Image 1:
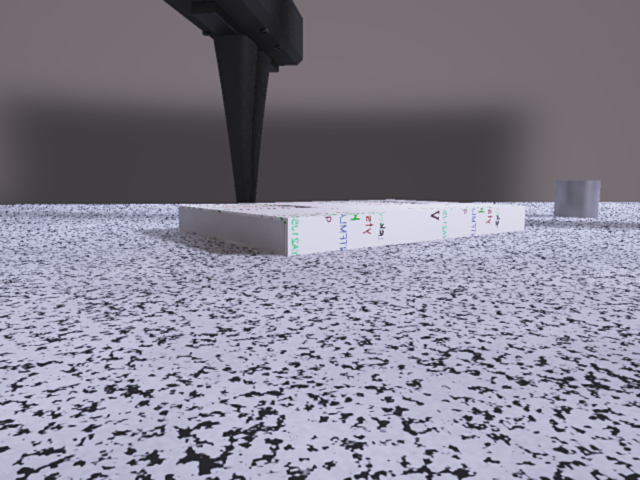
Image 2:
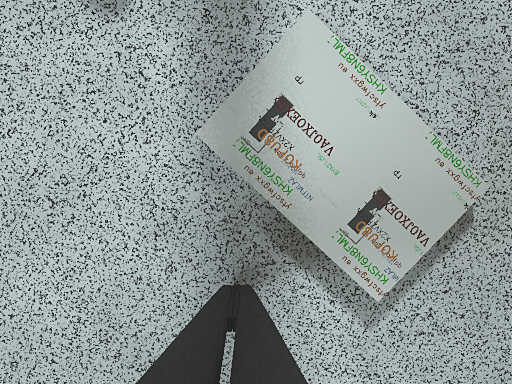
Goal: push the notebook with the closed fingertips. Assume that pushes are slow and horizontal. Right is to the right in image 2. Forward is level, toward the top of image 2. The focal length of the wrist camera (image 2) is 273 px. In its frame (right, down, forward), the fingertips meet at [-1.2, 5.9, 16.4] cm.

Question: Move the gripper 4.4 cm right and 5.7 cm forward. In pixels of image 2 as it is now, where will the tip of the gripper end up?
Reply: [310, 195]

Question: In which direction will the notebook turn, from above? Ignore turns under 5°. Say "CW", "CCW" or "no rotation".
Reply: no rotation
